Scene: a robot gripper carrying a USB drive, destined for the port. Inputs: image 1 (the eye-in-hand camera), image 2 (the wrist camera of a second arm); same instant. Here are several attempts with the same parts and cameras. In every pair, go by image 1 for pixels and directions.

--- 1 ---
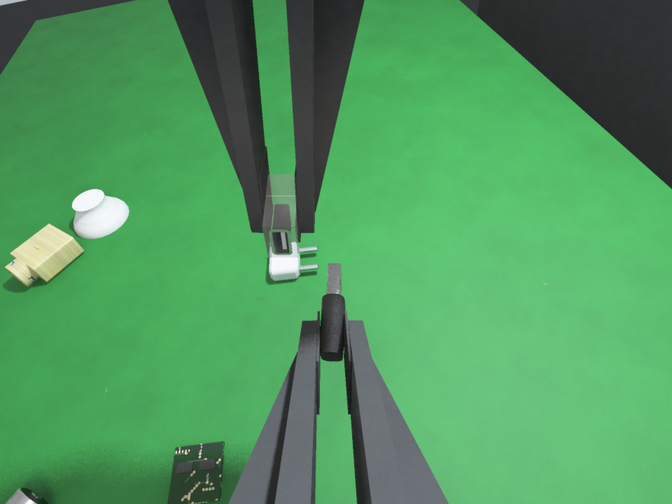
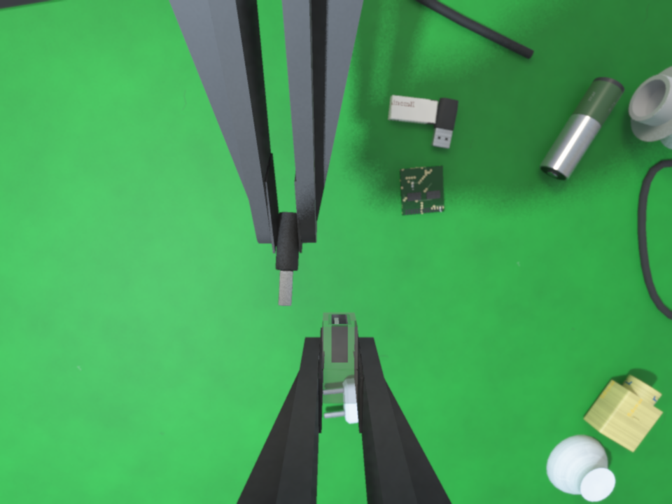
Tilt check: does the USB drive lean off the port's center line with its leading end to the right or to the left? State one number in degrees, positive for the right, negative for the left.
+2
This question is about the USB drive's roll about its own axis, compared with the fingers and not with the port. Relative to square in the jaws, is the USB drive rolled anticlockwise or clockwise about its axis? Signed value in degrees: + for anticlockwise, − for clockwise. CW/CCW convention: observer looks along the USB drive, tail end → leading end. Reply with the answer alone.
+5
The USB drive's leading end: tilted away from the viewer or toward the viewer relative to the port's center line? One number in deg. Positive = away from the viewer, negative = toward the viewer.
-7
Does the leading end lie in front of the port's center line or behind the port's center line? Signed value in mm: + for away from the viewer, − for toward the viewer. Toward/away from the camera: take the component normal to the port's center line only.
+13.5
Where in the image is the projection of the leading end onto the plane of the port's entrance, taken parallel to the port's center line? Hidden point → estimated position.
[335, 265]

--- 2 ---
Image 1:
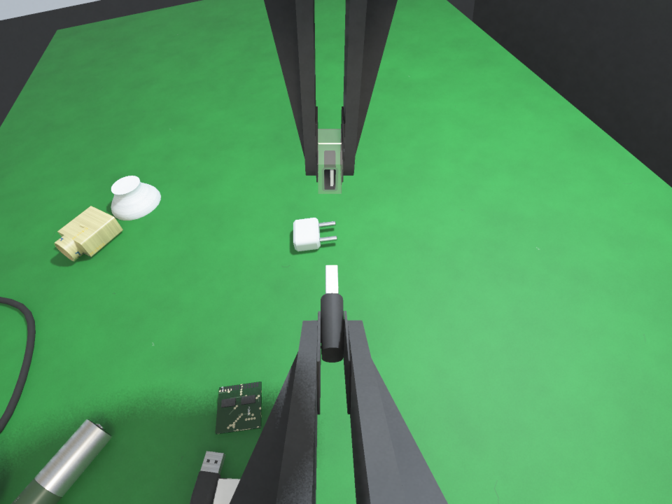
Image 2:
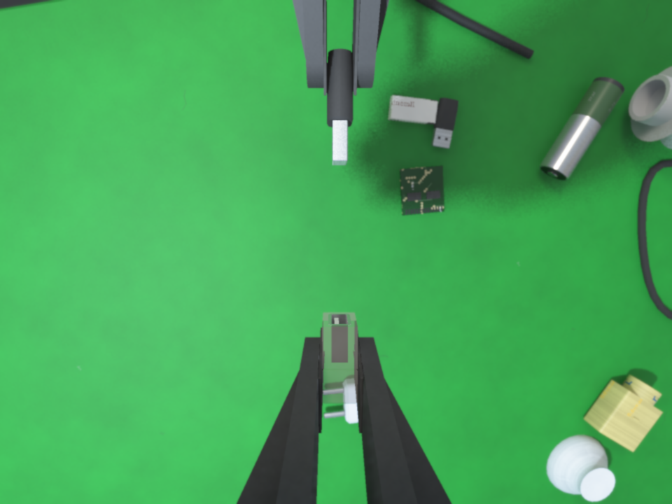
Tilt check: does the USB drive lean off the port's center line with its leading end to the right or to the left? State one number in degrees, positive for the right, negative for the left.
0
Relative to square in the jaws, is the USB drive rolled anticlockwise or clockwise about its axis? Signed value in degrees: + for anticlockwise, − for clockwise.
0
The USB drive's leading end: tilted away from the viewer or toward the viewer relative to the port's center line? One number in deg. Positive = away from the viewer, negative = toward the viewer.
0
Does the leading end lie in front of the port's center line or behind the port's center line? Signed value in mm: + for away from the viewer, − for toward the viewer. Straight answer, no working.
0.0
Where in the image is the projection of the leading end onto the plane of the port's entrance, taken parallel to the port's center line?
[329, 179]

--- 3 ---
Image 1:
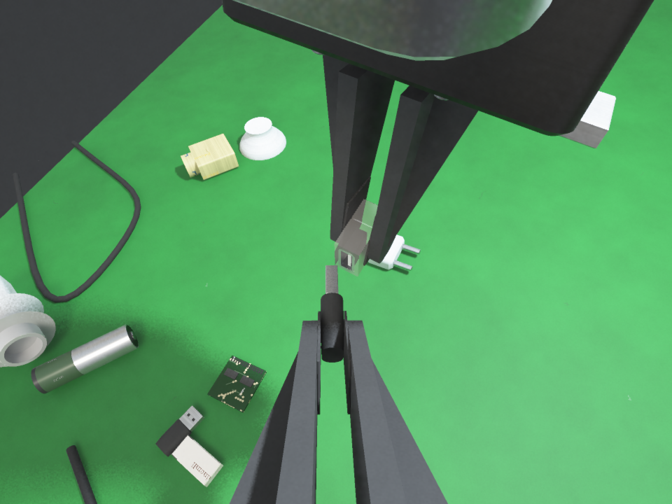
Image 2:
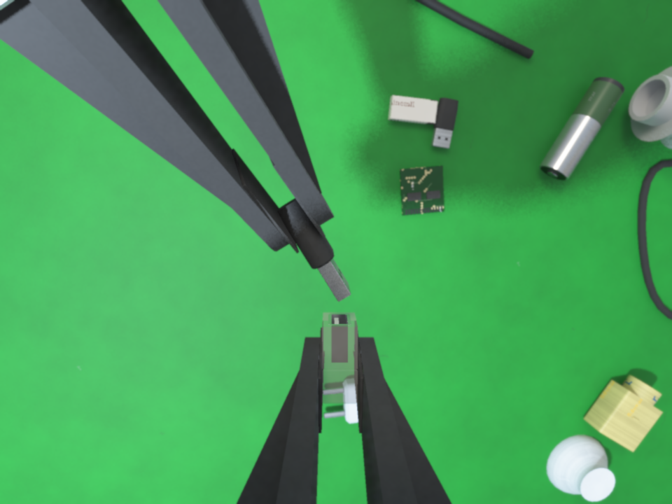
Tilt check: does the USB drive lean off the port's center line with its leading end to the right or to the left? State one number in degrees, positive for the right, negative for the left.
-28
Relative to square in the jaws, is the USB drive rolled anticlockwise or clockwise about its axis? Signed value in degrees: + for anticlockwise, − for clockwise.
0
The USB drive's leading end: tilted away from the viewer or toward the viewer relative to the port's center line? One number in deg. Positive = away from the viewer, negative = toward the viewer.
+16
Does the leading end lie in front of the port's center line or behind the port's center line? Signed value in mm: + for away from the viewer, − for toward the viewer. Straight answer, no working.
-4.0
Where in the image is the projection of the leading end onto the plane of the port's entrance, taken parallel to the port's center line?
[343, 254]
